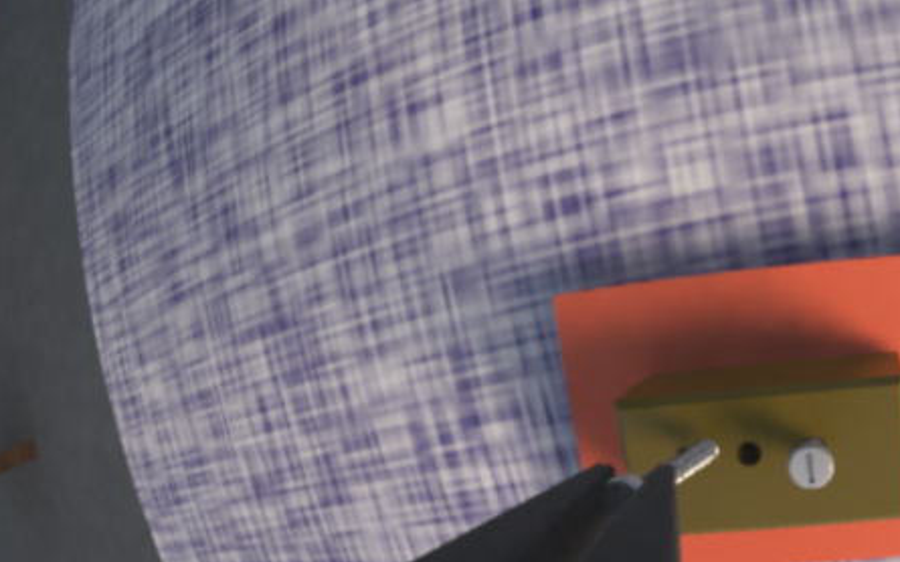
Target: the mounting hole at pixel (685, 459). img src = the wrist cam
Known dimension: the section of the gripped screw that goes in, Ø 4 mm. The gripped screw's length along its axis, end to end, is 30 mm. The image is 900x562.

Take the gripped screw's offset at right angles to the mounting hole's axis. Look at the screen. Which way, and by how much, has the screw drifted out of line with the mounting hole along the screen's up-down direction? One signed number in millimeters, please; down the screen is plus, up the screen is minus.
-3 mm
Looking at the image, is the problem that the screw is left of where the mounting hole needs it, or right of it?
It's right of it.
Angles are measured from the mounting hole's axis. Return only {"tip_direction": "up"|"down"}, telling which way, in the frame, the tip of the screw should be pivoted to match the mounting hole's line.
{"tip_direction": "up"}
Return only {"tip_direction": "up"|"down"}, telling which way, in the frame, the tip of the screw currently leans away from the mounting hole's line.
{"tip_direction": "down"}
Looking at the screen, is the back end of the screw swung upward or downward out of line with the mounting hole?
upward
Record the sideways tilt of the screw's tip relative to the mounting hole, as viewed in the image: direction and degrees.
Right, 13.5°
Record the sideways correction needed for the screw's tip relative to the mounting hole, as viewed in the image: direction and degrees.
Left, 13.5°
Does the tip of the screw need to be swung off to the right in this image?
No.
